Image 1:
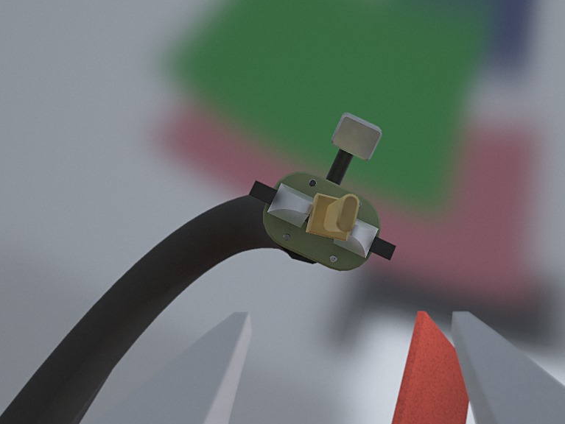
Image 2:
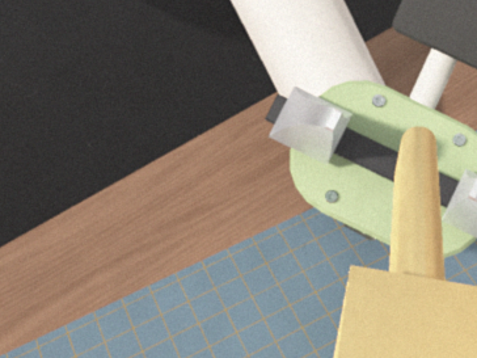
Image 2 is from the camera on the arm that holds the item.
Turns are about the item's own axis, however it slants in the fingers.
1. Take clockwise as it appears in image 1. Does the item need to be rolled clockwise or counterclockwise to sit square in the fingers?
clockwise
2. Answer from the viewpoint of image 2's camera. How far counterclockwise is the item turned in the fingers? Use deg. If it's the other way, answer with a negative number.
-11
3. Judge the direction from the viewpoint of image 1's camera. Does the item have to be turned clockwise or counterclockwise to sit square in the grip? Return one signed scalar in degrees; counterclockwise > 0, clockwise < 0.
-11
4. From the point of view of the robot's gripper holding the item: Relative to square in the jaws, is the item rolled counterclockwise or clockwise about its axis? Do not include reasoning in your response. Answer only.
clockwise
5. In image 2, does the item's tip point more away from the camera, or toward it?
away
